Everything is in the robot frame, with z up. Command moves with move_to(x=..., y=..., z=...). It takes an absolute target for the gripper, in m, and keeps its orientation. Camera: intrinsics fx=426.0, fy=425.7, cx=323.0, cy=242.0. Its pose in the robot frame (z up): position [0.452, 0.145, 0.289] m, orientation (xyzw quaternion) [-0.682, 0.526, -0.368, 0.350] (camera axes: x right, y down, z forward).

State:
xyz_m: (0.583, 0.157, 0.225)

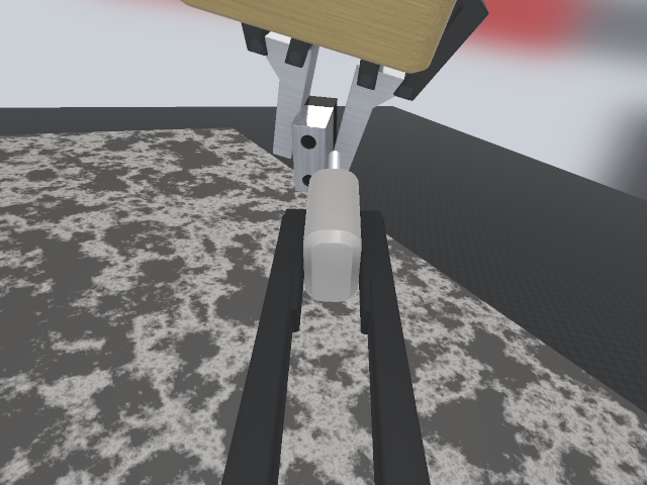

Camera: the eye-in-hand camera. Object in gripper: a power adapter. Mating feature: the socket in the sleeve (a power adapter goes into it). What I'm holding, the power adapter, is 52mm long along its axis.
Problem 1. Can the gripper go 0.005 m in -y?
move_to(x=0.583, y=0.152, z=0.225)

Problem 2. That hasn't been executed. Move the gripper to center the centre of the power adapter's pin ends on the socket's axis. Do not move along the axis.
move_to(x=0.584, y=0.169, z=0.223)
